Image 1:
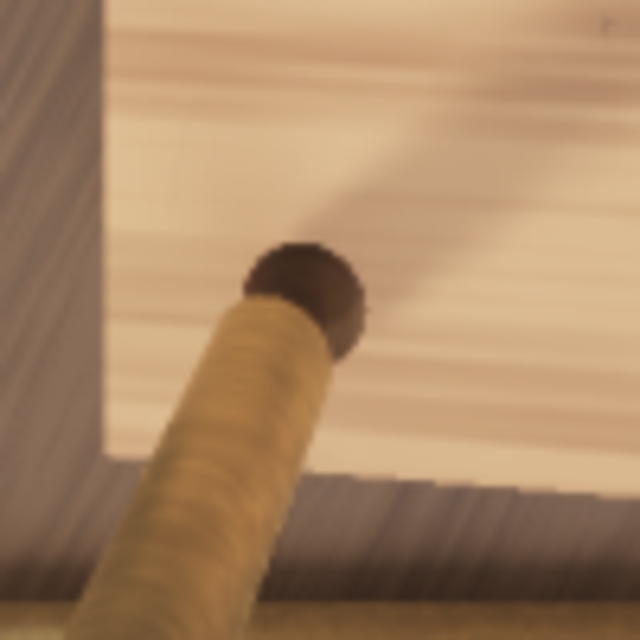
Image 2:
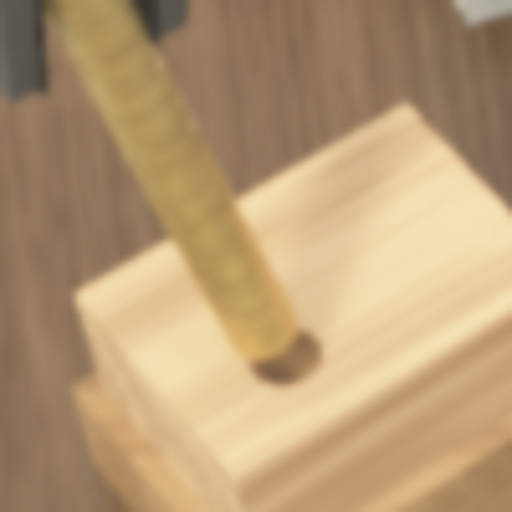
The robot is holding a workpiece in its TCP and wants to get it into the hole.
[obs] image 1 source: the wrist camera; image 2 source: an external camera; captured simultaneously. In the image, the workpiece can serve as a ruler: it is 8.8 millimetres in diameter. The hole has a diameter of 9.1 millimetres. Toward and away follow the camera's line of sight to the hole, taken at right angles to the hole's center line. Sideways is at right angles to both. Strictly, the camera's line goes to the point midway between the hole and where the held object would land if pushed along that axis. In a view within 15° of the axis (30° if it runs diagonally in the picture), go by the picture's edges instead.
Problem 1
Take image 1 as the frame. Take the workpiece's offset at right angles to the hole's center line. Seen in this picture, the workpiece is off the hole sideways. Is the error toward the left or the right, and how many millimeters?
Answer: Toward the left, 1.9 mm
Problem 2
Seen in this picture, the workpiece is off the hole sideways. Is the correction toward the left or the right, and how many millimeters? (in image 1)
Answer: Toward the right, 1.9 mm
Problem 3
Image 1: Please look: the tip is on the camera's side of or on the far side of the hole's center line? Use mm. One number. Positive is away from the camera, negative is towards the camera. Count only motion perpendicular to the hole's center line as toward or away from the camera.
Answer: 0.3
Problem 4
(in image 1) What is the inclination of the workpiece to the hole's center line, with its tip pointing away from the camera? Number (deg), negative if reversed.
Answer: 2
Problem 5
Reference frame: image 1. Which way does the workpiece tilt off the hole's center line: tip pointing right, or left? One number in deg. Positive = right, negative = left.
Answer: 8
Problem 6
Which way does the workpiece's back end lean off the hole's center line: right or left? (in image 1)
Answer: left
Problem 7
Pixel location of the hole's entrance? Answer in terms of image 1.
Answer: (304, 305)
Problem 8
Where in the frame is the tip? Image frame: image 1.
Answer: (270, 362)
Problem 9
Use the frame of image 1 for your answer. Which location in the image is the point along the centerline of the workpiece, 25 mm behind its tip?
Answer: (180, 575)
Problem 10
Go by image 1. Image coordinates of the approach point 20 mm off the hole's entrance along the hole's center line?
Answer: (286, 475)
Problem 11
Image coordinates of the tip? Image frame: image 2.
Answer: (263, 329)
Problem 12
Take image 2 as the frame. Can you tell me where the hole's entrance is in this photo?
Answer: (285, 356)
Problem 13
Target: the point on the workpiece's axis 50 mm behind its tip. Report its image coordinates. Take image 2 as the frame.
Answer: (135, 94)
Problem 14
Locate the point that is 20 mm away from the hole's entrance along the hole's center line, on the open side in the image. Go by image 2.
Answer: (262, 261)
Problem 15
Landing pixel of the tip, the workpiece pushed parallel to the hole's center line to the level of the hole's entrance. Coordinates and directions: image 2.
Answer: (272, 365)
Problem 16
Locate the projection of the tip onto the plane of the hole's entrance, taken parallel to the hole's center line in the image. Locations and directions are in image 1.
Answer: (277, 304)
